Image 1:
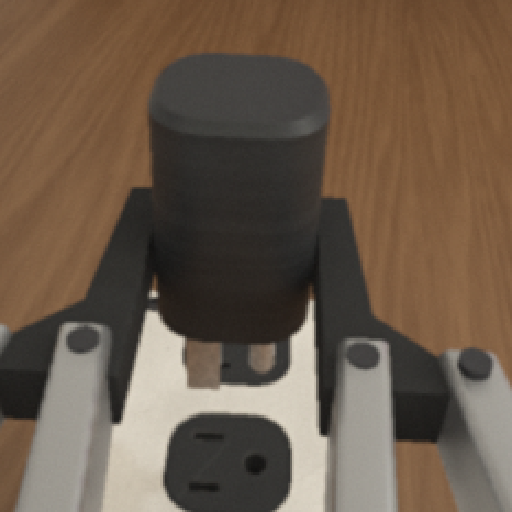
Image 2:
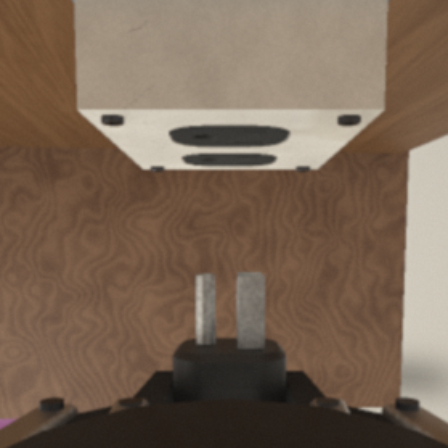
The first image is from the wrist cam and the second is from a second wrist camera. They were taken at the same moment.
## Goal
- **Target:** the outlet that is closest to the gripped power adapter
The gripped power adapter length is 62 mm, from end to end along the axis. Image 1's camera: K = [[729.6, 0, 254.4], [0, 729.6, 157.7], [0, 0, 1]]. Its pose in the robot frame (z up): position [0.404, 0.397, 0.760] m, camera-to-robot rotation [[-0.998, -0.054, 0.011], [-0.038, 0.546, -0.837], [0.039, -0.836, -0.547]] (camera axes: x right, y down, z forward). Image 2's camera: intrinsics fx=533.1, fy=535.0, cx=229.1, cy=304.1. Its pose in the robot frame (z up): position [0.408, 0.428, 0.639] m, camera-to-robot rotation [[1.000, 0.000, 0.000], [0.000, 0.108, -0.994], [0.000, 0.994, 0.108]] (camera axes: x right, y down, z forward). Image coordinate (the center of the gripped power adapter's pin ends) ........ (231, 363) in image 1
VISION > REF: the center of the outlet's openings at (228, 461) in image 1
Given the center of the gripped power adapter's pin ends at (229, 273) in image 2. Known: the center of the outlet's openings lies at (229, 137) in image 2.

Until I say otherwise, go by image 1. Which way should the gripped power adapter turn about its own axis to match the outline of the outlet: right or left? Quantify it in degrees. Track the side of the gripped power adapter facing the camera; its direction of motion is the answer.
0 degrees
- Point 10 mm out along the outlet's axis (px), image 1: (229, 433)
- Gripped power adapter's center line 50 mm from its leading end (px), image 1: (238, 152)
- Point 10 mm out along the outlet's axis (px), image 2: (229, 180)
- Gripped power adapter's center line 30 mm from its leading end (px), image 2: (229, 393)
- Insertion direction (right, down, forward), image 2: [0.00, -0.99, -0.11]
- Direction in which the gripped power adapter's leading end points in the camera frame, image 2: [0.00, -0.99, -0.11]
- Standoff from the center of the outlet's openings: 32.3 mm
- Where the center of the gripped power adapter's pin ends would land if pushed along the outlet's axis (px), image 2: (229, 137)
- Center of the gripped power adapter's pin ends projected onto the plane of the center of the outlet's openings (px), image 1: (228, 461)
